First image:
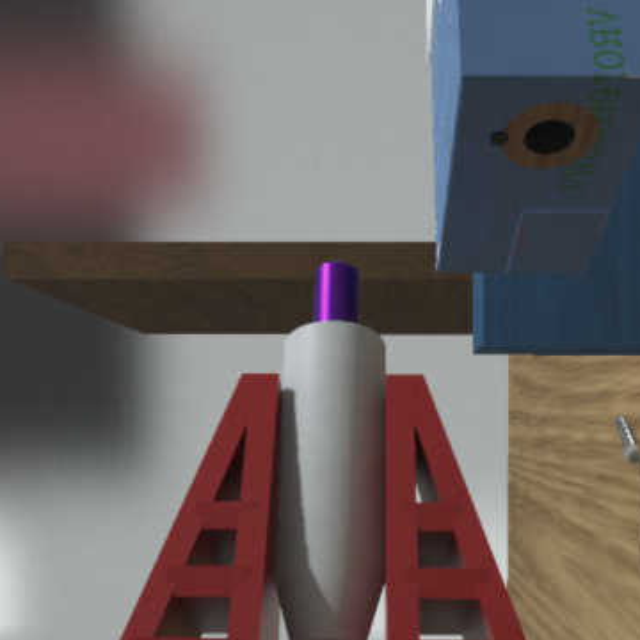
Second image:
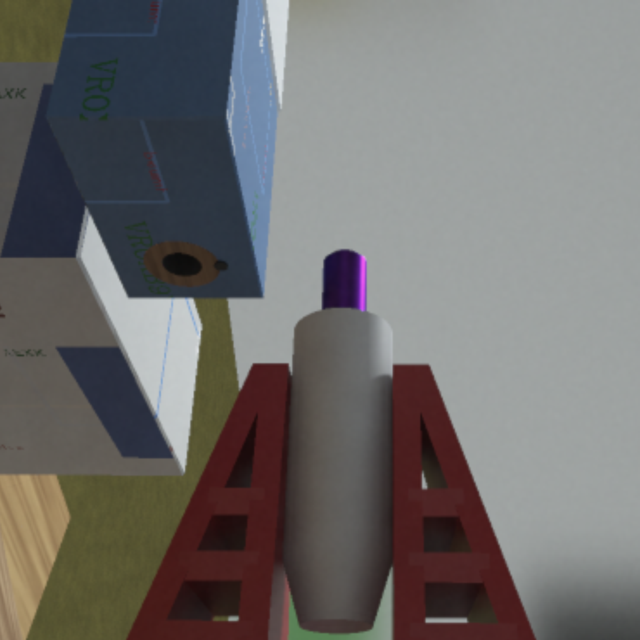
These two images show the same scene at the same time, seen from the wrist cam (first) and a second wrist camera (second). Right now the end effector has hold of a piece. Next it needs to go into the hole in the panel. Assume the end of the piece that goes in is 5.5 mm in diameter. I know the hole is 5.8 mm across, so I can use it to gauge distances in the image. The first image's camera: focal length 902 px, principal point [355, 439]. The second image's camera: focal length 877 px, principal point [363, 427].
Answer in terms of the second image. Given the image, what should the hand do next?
Move the piece 22 mm to the left and 17 mm away from the viewer. Then guide it straight in.
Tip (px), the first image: [337, 269]
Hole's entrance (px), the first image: [549, 137]
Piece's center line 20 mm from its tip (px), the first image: [333, 415]
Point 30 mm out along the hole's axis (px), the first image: [570, 375]
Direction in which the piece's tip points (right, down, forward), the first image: [0.01, -0.91, 0.41]
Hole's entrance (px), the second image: [182, 264]
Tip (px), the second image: [345, 258]
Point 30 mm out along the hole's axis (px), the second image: [158, 453]
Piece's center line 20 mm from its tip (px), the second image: [341, 400]
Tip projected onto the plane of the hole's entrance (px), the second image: [346, 202]
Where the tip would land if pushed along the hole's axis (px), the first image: [338, 210]
